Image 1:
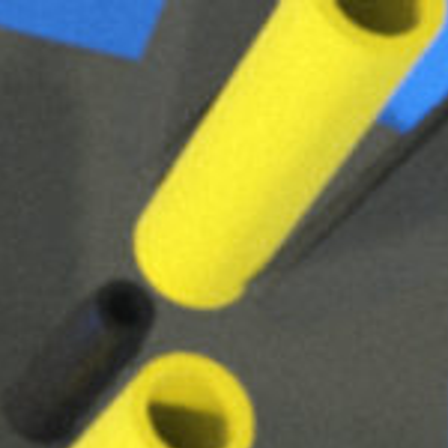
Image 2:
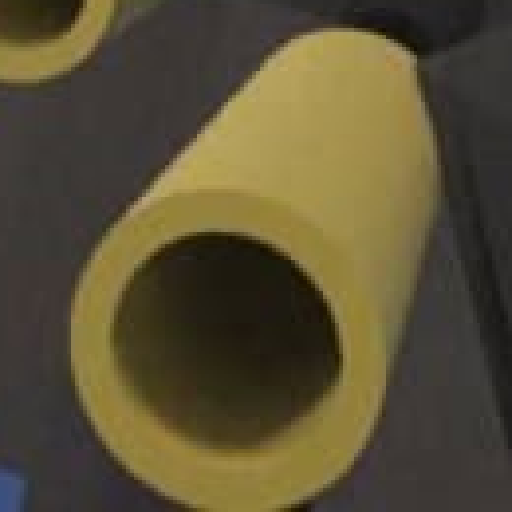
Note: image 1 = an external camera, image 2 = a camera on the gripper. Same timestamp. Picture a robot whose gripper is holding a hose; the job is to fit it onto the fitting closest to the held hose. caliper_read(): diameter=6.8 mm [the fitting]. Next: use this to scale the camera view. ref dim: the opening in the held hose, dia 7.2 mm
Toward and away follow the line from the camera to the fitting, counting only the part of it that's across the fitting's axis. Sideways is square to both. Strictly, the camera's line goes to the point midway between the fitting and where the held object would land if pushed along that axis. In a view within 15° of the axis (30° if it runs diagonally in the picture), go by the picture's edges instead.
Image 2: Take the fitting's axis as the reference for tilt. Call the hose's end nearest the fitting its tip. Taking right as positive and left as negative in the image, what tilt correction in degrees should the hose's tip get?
2°

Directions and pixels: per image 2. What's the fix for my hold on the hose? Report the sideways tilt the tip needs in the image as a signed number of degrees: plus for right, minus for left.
2°

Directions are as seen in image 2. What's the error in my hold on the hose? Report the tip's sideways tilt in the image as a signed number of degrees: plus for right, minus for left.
-2°

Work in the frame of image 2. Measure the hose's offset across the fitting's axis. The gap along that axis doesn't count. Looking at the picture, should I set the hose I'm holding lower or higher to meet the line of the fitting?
higher

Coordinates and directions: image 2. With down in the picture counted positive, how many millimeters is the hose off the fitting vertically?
1.4 mm

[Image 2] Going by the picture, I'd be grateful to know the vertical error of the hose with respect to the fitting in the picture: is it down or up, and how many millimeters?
Down, 1.4 mm

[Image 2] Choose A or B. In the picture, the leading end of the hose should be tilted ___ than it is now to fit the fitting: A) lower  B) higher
B

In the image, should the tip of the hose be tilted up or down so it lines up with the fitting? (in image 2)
up

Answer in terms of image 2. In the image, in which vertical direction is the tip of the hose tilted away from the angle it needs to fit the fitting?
Down
